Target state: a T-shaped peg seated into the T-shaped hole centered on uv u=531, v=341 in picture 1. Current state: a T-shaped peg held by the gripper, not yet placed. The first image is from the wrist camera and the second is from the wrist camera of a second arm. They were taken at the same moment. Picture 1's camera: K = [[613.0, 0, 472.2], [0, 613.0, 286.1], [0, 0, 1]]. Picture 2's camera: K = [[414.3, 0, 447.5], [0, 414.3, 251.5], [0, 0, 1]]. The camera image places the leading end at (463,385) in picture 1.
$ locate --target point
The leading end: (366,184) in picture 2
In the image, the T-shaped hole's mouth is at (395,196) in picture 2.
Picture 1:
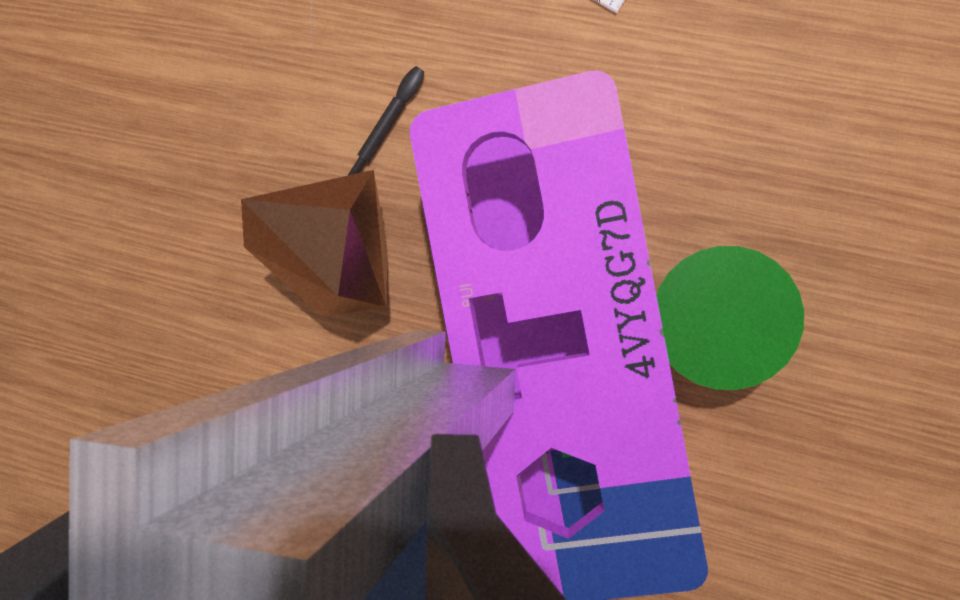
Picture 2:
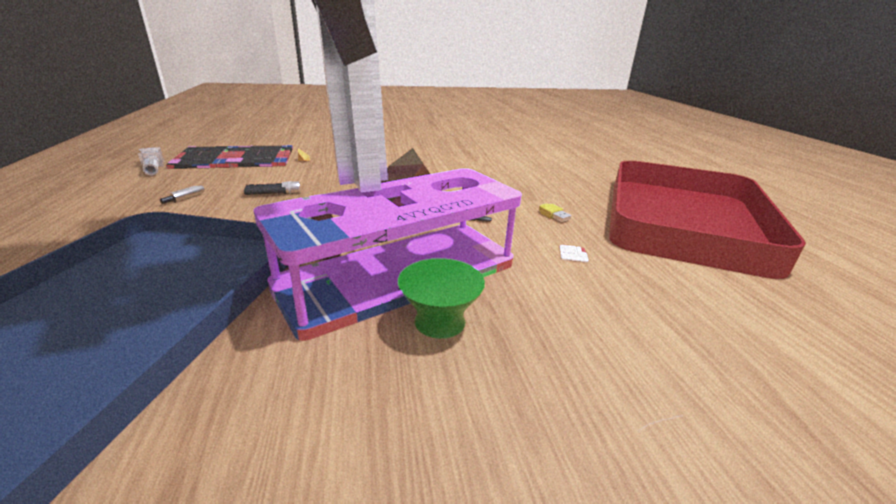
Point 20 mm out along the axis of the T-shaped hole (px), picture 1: (526,349)
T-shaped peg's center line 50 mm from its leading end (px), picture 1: (407,425)
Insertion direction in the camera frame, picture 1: [0.16, -0.02, 0.99]
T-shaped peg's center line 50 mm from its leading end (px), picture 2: (358,107)
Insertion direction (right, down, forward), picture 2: [-0.04, 0.87, 0.49]
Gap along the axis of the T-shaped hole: 2 mm
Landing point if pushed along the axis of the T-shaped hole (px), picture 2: (366,187)
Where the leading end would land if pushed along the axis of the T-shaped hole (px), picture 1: (464,383)

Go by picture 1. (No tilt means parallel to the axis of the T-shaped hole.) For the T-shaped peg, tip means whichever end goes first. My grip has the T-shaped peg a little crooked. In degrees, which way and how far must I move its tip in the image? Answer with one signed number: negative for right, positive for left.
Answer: 5°

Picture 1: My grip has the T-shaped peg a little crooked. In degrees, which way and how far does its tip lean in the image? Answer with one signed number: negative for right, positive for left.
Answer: -5°

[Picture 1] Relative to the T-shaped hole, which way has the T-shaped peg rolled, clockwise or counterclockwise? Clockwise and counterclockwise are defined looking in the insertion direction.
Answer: Clockwise

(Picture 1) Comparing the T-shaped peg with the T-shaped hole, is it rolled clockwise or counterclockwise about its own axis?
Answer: Clockwise

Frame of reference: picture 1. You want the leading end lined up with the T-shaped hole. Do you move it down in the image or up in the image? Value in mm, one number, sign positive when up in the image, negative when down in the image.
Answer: 14

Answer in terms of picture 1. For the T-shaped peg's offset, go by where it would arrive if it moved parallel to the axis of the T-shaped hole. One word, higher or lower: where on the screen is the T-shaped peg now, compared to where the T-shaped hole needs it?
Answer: lower

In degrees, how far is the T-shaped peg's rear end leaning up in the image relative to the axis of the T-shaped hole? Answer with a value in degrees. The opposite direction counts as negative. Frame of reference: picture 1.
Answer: -1

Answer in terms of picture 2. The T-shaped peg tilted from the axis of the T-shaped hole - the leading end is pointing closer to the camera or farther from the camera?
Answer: Closer

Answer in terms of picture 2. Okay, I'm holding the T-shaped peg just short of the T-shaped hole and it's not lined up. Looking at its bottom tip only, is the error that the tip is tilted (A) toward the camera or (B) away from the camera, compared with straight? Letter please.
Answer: A

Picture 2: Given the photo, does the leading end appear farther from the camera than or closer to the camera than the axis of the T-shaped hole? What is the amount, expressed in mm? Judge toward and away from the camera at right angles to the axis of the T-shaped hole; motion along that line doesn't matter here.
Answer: Farther, 17 mm

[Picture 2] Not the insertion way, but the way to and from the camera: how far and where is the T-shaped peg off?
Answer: 17 mm too far from the camera

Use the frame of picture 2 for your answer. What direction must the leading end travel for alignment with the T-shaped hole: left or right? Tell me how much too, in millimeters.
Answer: Right, 19 mm
